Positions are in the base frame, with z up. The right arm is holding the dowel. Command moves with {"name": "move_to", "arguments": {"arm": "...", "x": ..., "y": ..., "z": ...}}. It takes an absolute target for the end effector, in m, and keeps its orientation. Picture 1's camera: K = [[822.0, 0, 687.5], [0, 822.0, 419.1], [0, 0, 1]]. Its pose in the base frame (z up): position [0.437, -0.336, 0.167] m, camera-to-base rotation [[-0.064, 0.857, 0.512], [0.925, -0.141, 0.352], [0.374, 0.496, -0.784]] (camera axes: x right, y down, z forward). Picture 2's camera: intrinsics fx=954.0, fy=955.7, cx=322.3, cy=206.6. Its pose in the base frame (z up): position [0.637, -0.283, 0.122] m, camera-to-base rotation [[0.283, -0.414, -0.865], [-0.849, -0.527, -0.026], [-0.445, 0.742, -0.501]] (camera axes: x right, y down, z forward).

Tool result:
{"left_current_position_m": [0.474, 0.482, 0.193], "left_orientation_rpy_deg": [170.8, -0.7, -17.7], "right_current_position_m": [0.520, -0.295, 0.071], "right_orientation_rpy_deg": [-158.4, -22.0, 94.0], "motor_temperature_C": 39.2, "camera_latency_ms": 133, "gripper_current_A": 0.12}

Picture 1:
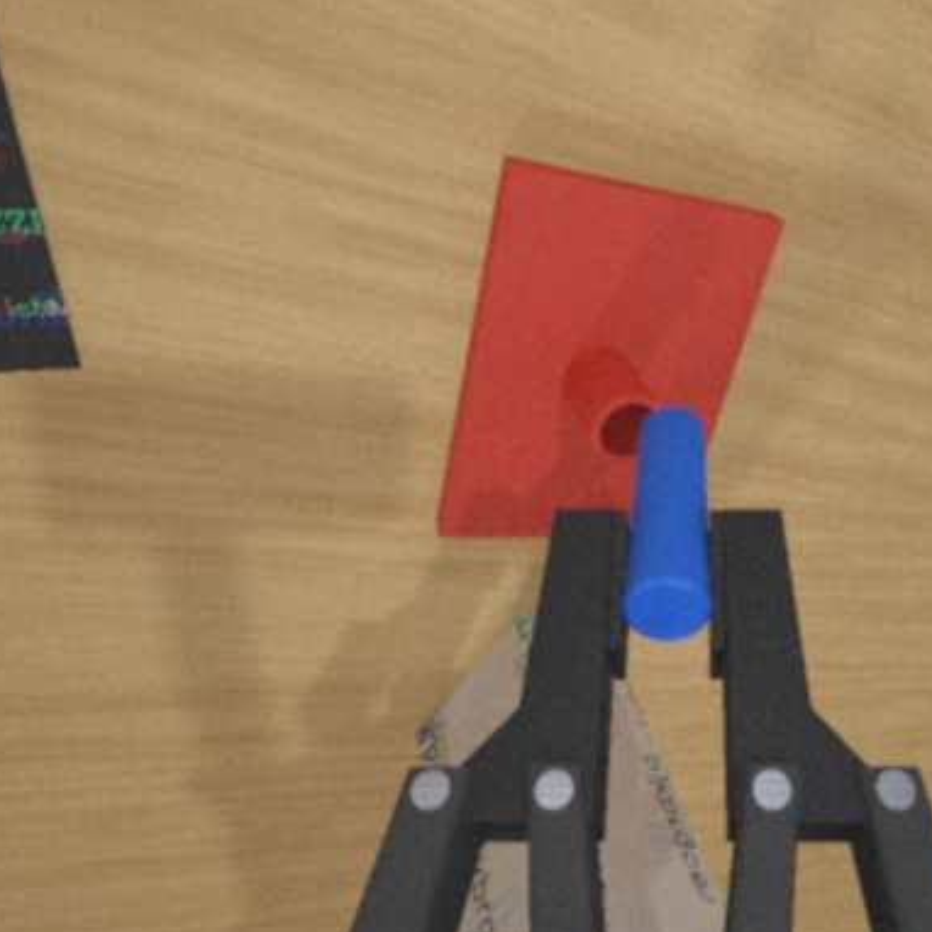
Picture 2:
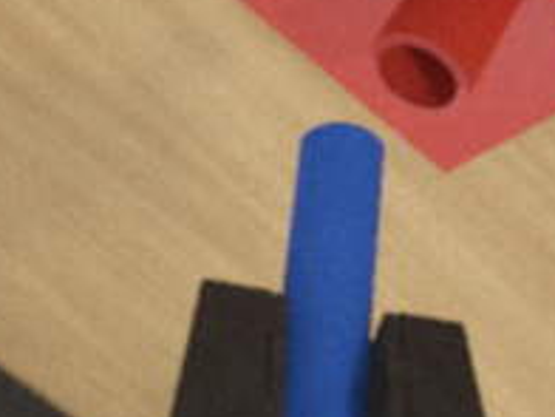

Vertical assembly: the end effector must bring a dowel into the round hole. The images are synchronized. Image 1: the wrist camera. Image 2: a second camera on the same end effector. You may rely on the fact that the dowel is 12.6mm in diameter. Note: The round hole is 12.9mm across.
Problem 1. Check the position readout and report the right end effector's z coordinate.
0.071 m

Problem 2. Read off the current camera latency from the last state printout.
133 ms

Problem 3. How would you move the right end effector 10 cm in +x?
{"name": "move_to", "arguments": {"arm": "right", "x": 0.620, "y": -0.295, "z": 0.071}}

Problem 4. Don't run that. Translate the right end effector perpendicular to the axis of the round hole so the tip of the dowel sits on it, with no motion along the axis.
{"name": "move_to", "arguments": {"arm": "right", "x": 0.526, "y": -0.299, "z": 0.071}}
